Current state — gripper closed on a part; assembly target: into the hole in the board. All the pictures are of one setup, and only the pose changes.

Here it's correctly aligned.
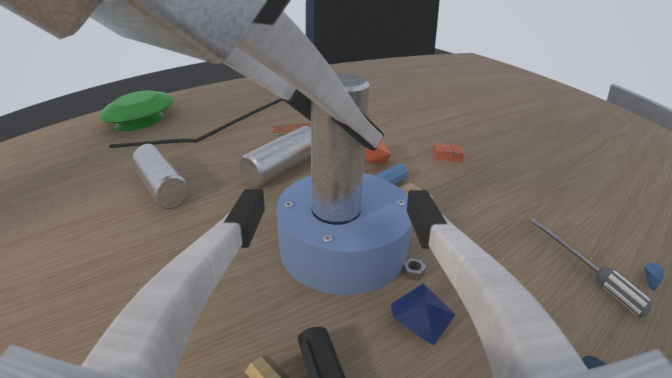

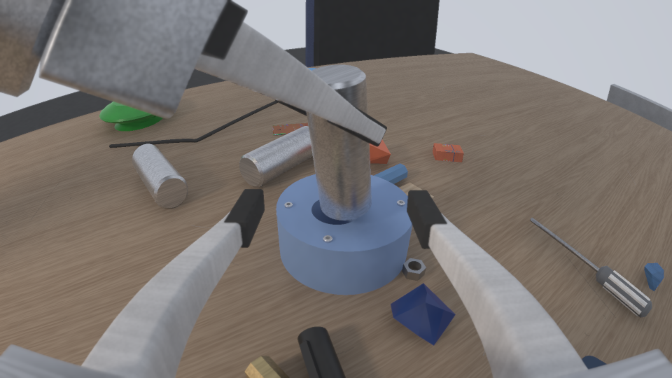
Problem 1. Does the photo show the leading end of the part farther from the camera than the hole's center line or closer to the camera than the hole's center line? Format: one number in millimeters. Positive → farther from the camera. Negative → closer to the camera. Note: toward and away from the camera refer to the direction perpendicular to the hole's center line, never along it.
-6.4
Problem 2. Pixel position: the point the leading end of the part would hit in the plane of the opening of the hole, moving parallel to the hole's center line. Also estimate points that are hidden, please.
(345,216)
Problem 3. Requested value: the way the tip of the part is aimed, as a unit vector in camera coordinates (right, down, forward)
[0.09, 0.79, 0.61]

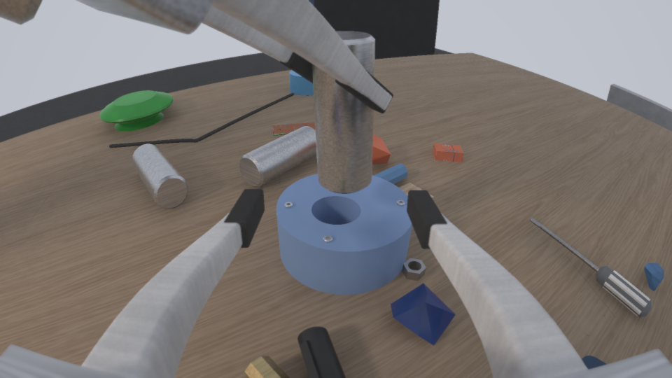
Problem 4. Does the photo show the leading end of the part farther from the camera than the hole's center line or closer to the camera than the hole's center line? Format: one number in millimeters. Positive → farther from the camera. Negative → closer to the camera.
-6.6
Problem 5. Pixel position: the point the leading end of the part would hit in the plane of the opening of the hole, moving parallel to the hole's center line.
(343,216)
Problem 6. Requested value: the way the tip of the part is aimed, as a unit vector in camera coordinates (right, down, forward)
[0.02, 0.83, 0.55]

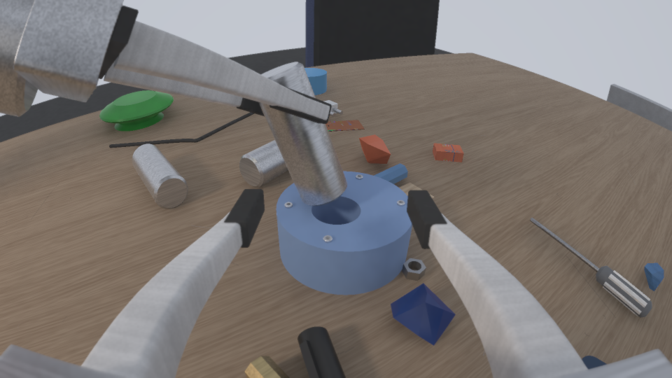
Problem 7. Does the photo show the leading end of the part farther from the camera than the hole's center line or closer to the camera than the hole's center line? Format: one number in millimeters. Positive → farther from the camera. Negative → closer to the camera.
7.4
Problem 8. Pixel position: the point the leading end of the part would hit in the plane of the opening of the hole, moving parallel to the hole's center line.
(325,202)
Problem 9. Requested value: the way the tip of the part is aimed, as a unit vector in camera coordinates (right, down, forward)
[0.32, 0.82, 0.47]

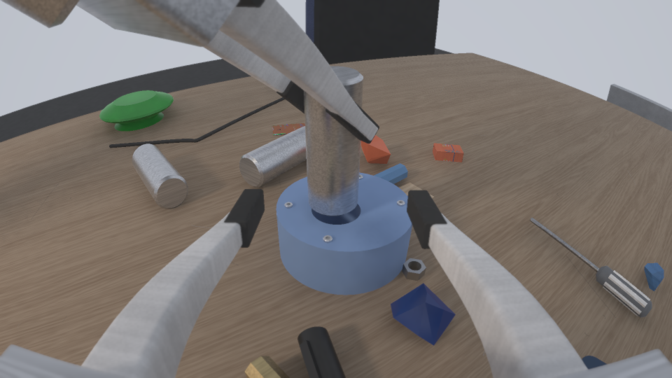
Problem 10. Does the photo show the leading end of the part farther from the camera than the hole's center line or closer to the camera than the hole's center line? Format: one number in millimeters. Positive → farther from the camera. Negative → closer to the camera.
0.9
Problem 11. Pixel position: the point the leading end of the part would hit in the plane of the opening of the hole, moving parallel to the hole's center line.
(333,208)
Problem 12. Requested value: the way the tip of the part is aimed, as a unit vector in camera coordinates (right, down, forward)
[-0.01, 0.82, 0.57]

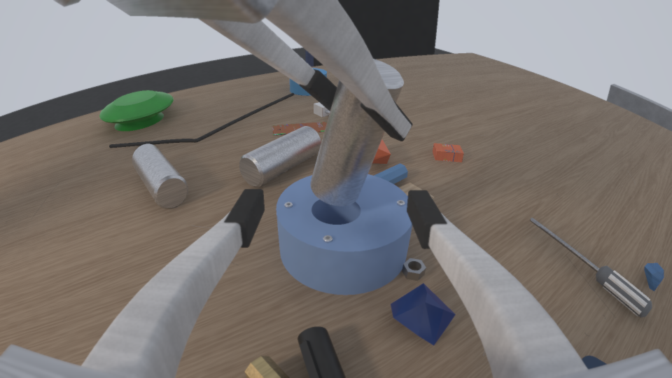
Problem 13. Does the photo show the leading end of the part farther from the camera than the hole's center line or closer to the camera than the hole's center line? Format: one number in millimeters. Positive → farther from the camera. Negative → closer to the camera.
2.3
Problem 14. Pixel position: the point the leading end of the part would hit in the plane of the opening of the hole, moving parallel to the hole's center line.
(333,207)
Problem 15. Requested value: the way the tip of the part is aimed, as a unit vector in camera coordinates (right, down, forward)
[-0.24, 0.71, 0.66]

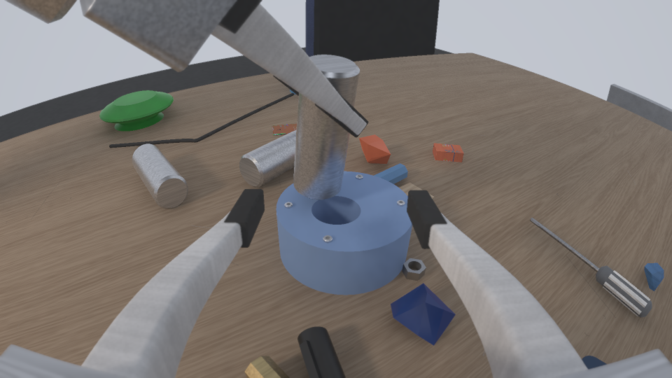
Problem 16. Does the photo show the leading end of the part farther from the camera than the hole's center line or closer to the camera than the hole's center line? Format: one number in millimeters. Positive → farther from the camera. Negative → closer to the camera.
11.8
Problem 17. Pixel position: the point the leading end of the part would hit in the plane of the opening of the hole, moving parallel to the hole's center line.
(317,198)
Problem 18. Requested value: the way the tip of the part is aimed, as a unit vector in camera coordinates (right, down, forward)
[-0.11, 0.76, 0.63]

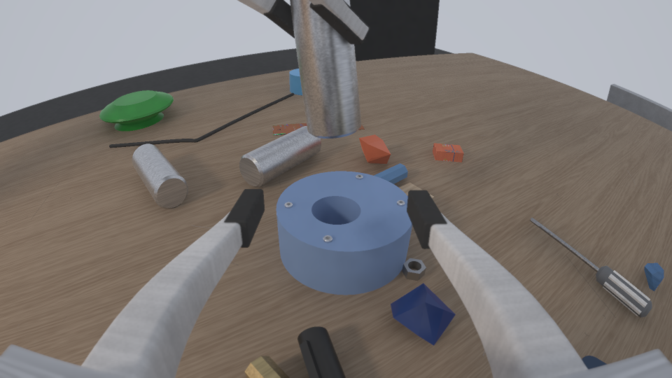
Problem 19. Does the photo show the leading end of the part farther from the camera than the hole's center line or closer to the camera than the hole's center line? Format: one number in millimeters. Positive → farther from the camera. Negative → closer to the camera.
5.5
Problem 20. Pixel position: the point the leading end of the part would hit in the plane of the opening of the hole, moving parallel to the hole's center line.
(333,204)
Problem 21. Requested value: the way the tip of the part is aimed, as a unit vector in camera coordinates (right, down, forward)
[0.11, 0.88, 0.47]
